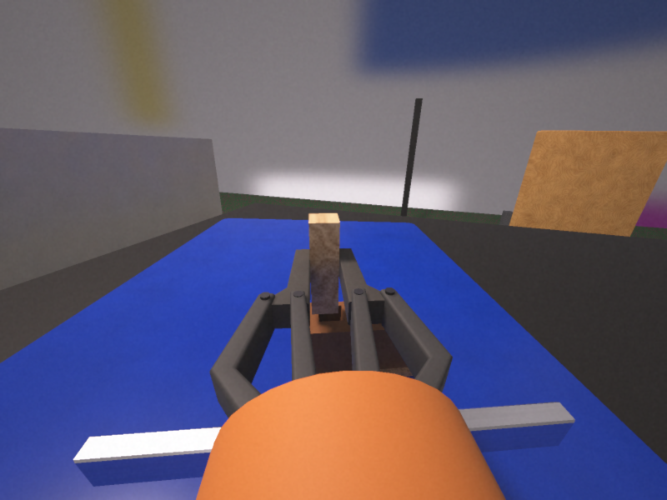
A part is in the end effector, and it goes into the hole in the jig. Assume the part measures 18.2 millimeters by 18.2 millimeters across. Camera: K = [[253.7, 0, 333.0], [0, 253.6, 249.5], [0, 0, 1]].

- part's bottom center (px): [324, 305]
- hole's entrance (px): [330, 313]
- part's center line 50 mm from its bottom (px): [323, 242]
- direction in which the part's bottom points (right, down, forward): [-0.01, 0.90, 0.43]
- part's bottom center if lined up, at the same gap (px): [330, 303]
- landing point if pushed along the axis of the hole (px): [324, 315]
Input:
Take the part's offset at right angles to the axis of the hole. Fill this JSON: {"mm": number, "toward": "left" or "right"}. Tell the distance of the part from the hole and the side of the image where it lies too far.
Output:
{"mm": 5, "toward": "left"}
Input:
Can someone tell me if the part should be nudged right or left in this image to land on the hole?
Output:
It should be nudged right.
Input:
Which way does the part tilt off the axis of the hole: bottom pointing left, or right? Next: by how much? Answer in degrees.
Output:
right, 1°
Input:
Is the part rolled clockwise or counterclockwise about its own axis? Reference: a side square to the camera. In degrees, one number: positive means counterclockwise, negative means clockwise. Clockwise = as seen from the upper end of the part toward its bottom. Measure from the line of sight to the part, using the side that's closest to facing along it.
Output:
2
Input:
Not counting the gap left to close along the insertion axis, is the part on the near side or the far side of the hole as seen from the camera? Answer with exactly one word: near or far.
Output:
near
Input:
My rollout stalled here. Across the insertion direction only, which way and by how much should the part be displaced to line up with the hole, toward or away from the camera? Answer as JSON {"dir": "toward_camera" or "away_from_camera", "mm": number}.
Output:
{"dir": "away_from_camera", "mm": 3}
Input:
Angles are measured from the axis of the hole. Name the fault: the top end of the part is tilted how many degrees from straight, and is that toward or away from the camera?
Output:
4 degrees toward the camera
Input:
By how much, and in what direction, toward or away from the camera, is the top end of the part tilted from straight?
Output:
4° toward the camera
